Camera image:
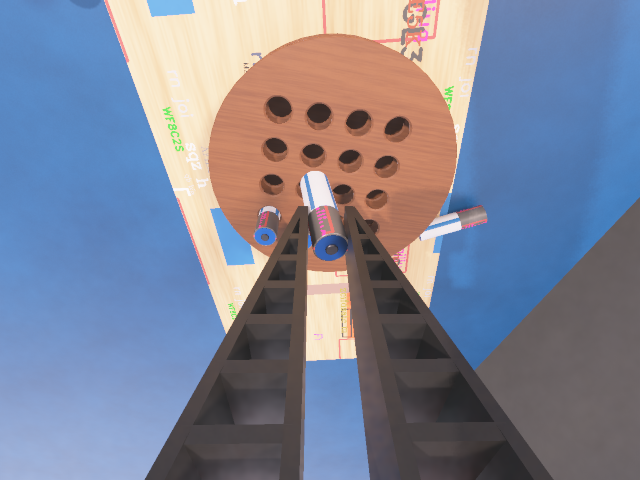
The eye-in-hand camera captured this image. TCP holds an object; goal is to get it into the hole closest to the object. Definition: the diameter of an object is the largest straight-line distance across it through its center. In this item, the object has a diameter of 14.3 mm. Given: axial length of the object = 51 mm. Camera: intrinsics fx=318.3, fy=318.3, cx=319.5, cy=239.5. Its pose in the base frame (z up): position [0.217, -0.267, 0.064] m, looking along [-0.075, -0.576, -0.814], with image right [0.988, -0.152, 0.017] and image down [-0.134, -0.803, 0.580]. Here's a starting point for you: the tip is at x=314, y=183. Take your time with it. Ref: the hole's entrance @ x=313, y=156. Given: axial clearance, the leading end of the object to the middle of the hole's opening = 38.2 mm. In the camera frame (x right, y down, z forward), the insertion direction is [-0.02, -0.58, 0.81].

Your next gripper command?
Swing the object's rear end 7 degrees to the left and 5 degrees nearer to the camera, pivoting on its tip. Shift the object 0.6 mm to the left and 0.7 mm further from the camera. Then slide it straight in.

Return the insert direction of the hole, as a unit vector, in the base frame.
[0.00, 0.00, -1.00]

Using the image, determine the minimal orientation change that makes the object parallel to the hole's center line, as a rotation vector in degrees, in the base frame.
[-6, -7, 0]

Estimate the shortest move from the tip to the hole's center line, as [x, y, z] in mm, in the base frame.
[-0.7, -0.5, 0.0]

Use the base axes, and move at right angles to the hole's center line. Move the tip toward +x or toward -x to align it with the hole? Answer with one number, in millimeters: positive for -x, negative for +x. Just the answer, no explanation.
0.7
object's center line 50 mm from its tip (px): x=331, y=248
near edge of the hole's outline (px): x=313, y=144
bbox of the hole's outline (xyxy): [301, 144, 325, 168]
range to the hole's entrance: 19.9 cm
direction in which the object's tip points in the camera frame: [-0.15, -0.64, 0.76]
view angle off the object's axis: 31 degrees
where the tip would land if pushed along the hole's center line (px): x=314, y=155
